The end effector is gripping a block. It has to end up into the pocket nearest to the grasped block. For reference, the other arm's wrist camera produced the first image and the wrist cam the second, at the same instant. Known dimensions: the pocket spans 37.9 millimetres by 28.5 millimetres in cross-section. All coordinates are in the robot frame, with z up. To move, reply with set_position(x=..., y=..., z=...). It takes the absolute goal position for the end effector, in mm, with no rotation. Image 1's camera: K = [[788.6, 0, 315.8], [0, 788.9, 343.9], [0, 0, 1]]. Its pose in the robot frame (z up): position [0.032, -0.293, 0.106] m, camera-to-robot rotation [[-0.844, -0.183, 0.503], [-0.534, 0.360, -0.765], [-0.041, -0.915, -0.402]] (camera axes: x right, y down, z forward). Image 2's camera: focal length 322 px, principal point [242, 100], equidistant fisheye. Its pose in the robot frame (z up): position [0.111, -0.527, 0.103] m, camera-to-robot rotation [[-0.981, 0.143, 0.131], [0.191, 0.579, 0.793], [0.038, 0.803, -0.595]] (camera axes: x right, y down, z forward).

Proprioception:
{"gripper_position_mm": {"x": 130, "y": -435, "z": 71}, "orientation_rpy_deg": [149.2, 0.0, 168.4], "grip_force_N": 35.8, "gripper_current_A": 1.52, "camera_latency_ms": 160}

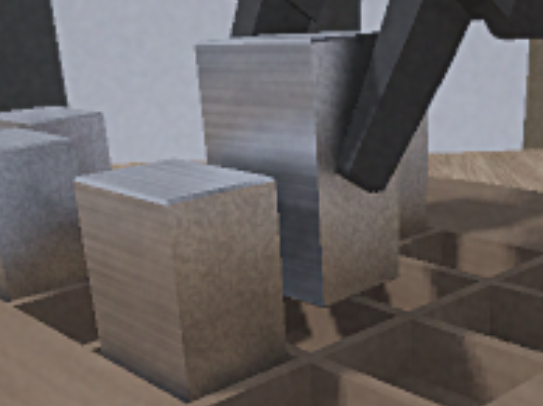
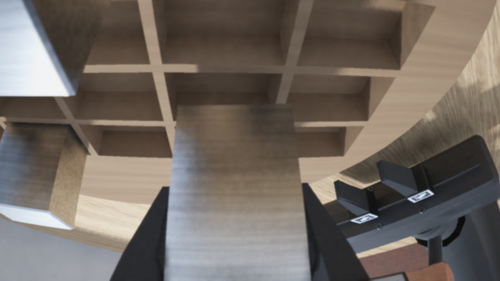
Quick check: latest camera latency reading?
160 ms
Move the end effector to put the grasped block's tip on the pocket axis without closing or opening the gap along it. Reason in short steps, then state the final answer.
Now at {"x": 130, "y": -435, "z": 71}
Move by {"x": 4, "y": -2, "z": 0}
x: 130 + 4 = 134
y: -435 - 2 = -437
z: 71 + 0 = 71
Answer: set_position(x=134, y=-437, z=71)
